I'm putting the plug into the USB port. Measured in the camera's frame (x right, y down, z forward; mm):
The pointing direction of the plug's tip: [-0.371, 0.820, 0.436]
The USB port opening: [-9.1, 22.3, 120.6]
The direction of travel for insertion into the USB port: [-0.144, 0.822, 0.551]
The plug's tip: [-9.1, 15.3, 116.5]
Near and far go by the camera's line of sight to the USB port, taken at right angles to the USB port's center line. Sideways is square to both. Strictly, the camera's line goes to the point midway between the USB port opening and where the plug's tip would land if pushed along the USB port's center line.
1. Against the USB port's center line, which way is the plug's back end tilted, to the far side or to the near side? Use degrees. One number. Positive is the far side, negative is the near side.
6.0
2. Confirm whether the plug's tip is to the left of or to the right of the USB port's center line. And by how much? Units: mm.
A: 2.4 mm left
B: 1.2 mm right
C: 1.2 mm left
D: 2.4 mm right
C
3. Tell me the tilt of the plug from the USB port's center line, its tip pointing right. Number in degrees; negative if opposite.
-13.3
